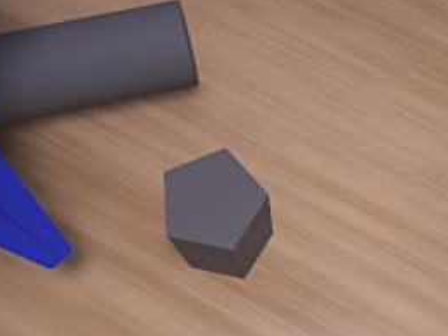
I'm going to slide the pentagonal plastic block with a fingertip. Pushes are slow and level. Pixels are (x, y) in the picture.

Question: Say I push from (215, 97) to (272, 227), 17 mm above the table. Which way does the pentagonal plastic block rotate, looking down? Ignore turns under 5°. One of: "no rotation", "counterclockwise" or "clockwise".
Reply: clockwise
